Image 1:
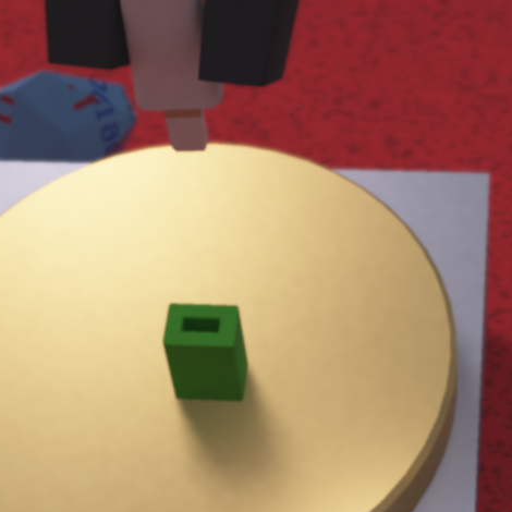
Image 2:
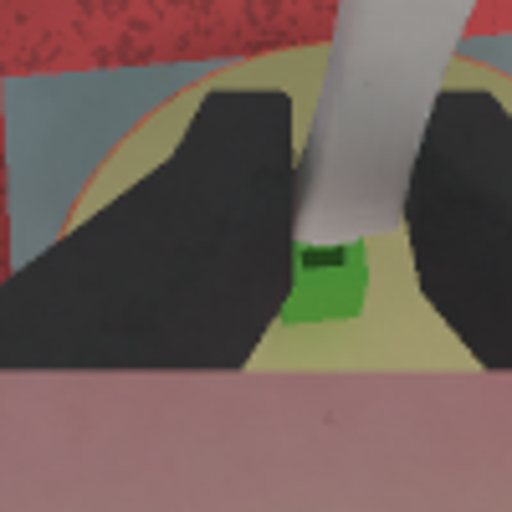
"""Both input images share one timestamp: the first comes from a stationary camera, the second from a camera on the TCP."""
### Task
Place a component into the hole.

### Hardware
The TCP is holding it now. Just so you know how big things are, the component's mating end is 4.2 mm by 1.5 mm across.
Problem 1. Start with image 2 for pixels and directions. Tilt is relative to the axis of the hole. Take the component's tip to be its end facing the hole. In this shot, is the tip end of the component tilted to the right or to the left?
It's tilted to the left.

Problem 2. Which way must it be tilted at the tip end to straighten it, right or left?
right

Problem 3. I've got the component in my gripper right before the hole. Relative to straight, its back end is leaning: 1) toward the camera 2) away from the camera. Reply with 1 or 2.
1

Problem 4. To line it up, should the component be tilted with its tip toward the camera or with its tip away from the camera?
Tilt it 3° with its tip toward the camera.

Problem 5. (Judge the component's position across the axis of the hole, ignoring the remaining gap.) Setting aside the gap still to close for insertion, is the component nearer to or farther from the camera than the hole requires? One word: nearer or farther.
nearer

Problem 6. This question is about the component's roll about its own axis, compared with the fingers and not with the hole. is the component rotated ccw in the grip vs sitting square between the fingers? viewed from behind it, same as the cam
yes

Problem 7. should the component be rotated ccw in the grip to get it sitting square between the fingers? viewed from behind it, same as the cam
no

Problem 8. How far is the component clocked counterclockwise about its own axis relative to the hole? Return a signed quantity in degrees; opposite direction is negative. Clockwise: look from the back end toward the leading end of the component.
3
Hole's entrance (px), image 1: (200, 324)
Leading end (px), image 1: (190, 148)
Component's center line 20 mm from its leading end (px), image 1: (164, 19)
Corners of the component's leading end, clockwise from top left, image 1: (177, 145), (205, 144), (204, 151), (176, 152)
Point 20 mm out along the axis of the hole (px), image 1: (181, 225)
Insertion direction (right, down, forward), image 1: [0.07, 0.60, 0.80]
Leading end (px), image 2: (334, 238)
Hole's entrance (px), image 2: (323, 256)
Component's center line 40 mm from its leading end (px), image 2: (384, 72)
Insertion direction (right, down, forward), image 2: [-0.03, 0.39, 0.92]
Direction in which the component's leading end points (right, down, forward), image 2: [-0.07, 0.33, 0.94]
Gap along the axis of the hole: 25.7 mm
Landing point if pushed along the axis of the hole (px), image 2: (322, 322)
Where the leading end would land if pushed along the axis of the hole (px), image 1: (214, 279)
